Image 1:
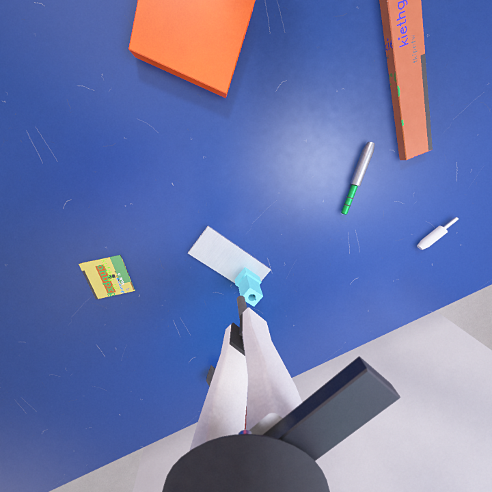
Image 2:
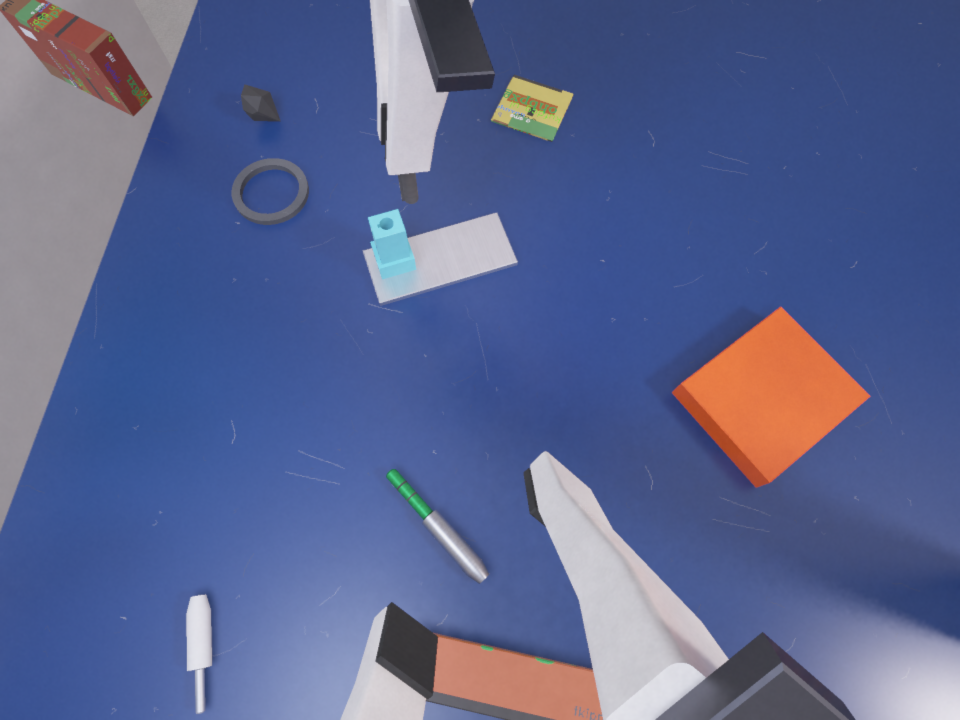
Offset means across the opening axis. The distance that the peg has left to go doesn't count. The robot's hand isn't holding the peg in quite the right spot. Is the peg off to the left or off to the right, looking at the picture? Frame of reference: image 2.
It's off to the right.
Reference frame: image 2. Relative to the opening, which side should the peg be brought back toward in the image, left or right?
Left
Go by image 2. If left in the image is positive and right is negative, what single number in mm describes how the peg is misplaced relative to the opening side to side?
-14 mm
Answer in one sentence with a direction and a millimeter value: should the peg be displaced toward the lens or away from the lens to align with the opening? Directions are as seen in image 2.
It should be displaced 2 mm toward the lens.
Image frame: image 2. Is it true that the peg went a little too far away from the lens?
Yes
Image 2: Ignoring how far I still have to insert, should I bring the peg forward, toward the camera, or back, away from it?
I should bring it forward.
